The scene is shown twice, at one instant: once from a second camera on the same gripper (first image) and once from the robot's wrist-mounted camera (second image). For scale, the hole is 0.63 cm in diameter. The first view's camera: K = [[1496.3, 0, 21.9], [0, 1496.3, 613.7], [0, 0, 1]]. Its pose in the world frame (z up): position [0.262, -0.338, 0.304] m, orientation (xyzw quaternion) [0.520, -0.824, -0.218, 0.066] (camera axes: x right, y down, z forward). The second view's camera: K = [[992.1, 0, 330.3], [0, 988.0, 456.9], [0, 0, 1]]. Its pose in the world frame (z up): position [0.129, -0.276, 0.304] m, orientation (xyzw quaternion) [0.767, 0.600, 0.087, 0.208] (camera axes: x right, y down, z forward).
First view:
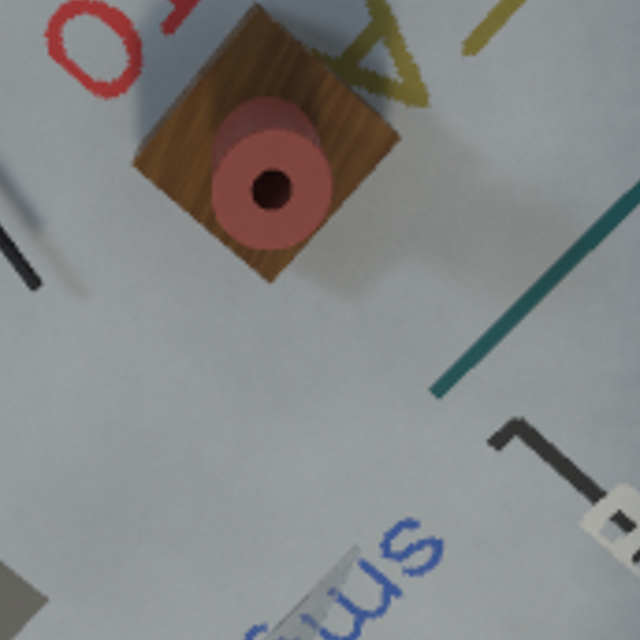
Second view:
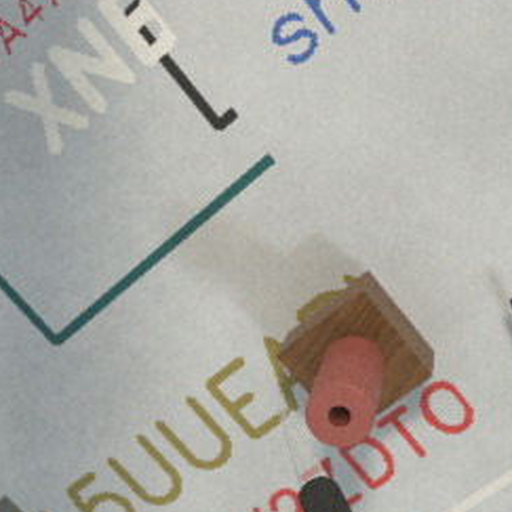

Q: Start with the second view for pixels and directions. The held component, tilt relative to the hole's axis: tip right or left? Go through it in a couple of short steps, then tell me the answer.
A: Tip at [279, 406]
30 mm back along its center line: [313, 482]
If it were straight, that would be at [248, 477]
The difference has a component of 63.3 px right
At about 6.19 px/mm, that's 63.3 / 6.19 = 10.2 mm
Its tail end leans asin(10.2 / 30) = 20° that way, so its tip points left
Answer: left

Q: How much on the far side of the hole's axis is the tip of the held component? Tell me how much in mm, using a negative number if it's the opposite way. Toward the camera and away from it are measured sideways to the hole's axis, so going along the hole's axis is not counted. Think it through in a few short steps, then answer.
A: Tip at [279, 406], hole at [339, 416]
Gap along the axis ≈ 71.3 mm
Pushed straight in, it lands at [325, 300]
Its miss has a component of 104.6 px to the near side
Scale that way ≈ 3.61 px/mm
Offset = 104.6 / 3.61 = 29.0 mm
Answer: -29.0
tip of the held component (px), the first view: [356, 550]
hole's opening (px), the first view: [271, 190]
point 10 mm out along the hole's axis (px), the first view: [274, 201]
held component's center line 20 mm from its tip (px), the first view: [306, 617]
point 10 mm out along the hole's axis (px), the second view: [335, 431]
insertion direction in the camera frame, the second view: [0.12, -0.42, 0.90]
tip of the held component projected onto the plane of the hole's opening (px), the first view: [320, 380]

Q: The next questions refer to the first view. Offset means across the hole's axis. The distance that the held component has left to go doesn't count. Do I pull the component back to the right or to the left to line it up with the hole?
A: left

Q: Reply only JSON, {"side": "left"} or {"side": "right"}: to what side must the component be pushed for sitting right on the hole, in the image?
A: {"side": "left"}
